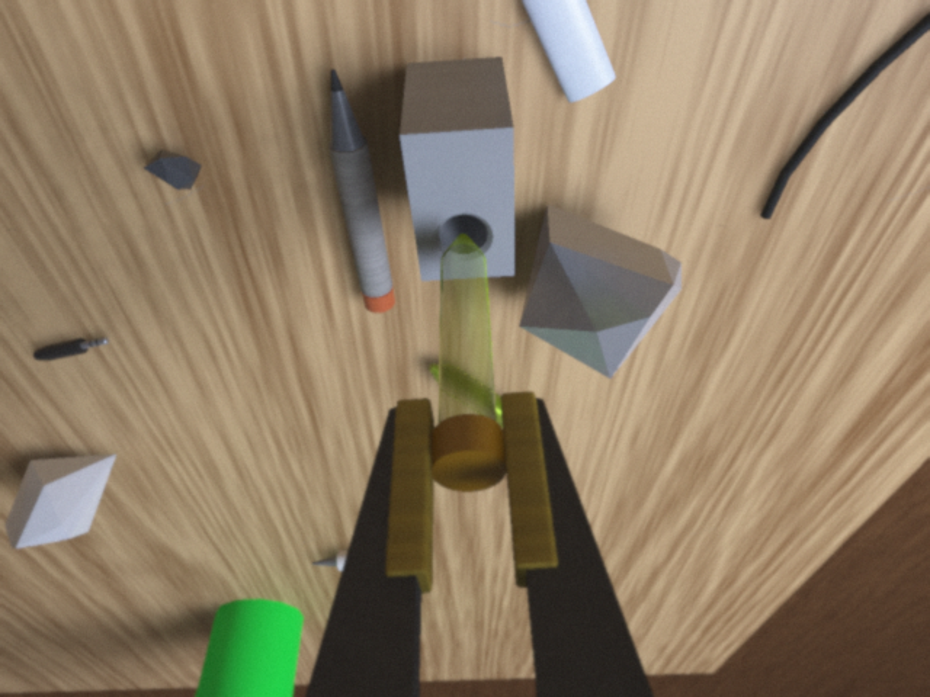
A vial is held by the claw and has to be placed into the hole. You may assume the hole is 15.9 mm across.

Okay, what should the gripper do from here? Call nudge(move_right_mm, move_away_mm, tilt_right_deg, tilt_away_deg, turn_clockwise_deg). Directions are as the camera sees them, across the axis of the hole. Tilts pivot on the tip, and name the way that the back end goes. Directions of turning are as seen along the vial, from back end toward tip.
nudge(0.4, 0.0, 0, 0, 0)
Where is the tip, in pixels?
x=462, y=238
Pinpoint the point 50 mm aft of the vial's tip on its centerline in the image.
x=465, y=348
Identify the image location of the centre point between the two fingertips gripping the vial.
x=466, y=408
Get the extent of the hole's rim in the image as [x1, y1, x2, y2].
[439, 217, 488, 257]
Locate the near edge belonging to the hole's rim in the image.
x=463, y=217
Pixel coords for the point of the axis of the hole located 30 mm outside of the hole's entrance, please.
x=466, y=299
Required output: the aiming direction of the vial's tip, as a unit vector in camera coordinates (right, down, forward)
[-0.02, -0.72, 0.69]
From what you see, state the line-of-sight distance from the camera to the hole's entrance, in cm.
20.3 cm
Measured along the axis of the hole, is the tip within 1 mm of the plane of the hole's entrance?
yes
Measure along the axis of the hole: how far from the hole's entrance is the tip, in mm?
0 mm
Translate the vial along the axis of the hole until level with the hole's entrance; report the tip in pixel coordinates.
x=462, y=237
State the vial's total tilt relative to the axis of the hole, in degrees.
1 deg
